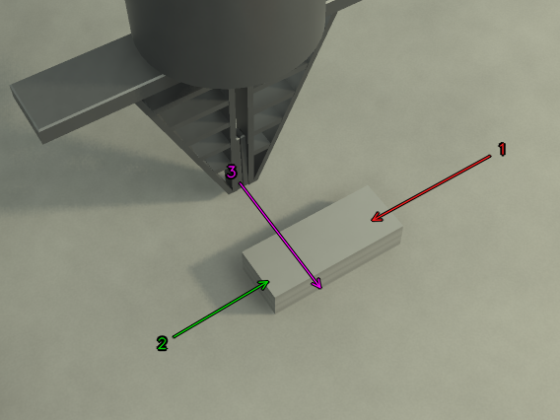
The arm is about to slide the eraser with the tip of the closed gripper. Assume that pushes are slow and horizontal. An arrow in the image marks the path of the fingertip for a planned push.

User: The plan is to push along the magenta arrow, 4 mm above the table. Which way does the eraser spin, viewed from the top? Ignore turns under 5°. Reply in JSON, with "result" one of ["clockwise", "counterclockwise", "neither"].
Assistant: {"result": "counterclockwise"}

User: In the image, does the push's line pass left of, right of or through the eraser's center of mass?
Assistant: Left of it

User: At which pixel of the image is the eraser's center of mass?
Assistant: [322, 247]

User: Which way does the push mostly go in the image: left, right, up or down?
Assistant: down

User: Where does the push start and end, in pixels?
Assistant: From [240, 183] to [320, 287]
